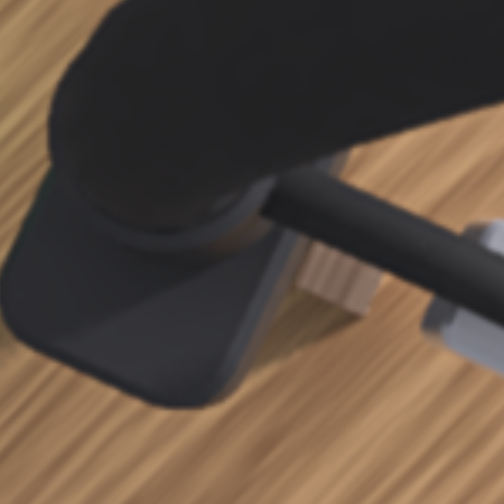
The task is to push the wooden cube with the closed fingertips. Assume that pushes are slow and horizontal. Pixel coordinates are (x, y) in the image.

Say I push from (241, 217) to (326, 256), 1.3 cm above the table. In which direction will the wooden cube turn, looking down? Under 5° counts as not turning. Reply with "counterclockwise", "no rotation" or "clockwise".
no rotation
